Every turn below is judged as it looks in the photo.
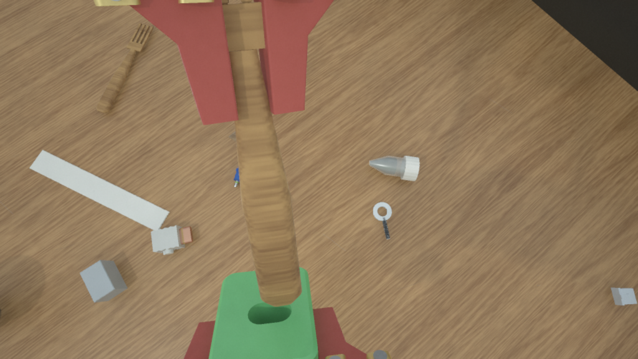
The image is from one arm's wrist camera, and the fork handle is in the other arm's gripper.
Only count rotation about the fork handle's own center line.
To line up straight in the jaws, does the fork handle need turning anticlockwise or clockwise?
anticlockwise
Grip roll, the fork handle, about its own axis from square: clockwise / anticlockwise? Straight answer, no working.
clockwise
